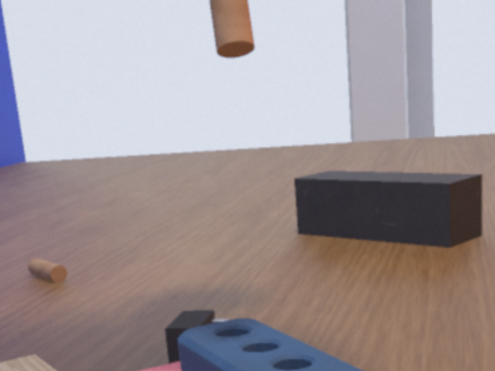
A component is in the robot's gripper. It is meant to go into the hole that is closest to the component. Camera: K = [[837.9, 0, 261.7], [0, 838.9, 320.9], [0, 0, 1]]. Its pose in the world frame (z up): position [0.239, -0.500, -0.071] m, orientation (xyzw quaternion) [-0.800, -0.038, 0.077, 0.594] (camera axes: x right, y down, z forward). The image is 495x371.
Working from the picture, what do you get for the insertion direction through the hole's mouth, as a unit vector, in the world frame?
[0.00, 0.00, -1.00]
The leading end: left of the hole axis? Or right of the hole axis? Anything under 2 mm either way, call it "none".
none
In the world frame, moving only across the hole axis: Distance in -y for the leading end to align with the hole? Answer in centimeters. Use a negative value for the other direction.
-0.12
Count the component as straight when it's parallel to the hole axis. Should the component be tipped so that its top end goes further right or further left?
right
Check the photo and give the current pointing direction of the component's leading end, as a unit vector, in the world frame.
[0.13, -0.36, -0.92]
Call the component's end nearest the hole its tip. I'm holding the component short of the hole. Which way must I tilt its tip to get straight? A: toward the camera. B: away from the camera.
B
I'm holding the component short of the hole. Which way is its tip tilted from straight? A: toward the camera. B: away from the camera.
A
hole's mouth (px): (260, 345)
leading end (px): (235, 49)
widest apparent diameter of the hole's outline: 37 px
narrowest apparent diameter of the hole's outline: 11 px
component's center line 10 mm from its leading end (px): (230, 15)
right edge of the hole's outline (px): (278, 343)
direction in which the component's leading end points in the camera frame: [0.14, 0.98, -0.10]
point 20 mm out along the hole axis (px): (255, 281)
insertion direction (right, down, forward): [0.08, 0.96, 0.28]
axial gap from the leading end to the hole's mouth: 8.58 cm
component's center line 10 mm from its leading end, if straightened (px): (232, 10)
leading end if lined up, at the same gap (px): (236, 49)
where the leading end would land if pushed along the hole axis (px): (260, 346)
